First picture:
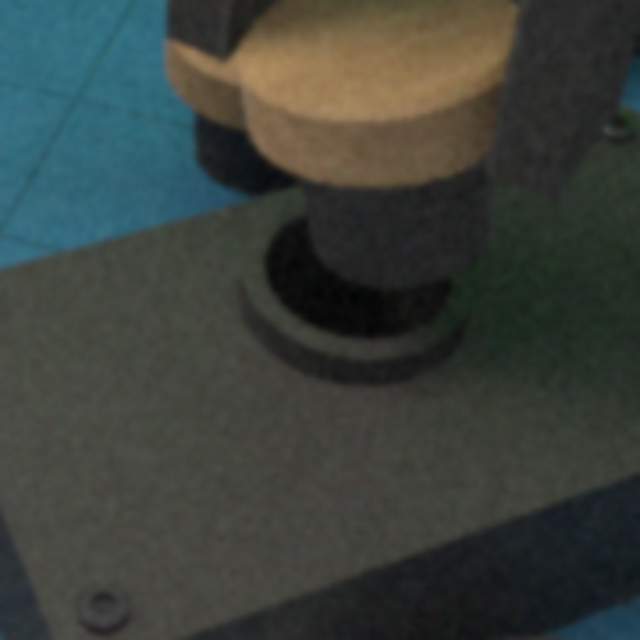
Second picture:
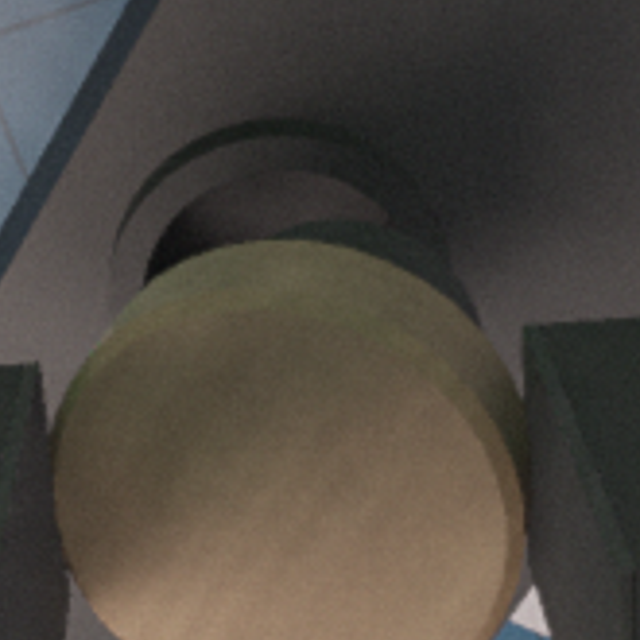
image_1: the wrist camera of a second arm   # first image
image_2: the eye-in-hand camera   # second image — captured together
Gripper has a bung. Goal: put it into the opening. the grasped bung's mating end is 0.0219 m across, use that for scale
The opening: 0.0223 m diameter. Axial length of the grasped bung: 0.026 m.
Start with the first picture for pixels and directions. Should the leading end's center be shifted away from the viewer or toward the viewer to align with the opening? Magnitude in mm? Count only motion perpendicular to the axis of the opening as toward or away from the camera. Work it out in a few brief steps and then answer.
The first picture: leading end at (403, 230), opening at (357, 269)
The second picture: leading end at (348, 345), opening at (280, 301)
Let g be the gap along the axis, d the offset away from the first picture's camera, and s the offset to the right in the first picture
s ≈ 4.4 mm
In the first picture it looks 5.2 mm out along the axis: 0.71 g + 0.71 d - 0.01 s = 5.2
In the second picture it looks 3.7 mm out along the axis: 0.4 g - 0.86 d - 0.32 s = 3.7
Solving: g = 9.1 mm, d = -1.7 mm
Answer: 1.7 mm away
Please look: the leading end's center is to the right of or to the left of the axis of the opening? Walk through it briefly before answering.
Leading end at (403, 230), opening at (357, 269)
Gap along the axis ≈ 9.1 mm
Pushed straight in, it lands at (393, 286)
Its miss has a component of 38.2 px to the right
Scale that way ≈ 8.59 px/mm
Offset = 38.2 / 8.59 = 4.4 mm
Answer: Right
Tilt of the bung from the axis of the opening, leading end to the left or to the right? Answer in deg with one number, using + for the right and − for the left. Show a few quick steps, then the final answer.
Leading end at (403, 230)
20 mm back along its center line: (385, 81)
If it were straight, that would be at (426, 94)
The difference has a component of 42.6 px to the left
At about 9.44 px/mm, that's 42.6 / 9.44 = 4.5 mm
Its rear end leans asin(4.5 / 20) = 13° that way, so its leading end points to the right
Answer: 13
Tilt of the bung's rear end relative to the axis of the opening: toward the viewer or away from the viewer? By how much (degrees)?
6° away
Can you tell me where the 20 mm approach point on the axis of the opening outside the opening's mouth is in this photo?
(376, 142)
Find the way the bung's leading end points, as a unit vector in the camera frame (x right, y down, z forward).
[0.16, 0.85, 0.51]
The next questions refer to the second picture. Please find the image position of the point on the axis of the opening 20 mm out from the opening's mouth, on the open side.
(290, 416)
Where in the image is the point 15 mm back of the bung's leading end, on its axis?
(308, 438)
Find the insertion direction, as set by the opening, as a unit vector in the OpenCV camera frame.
[0.01, -0.36, 0.93]
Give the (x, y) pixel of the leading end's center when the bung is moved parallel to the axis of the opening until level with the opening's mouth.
(340, 297)
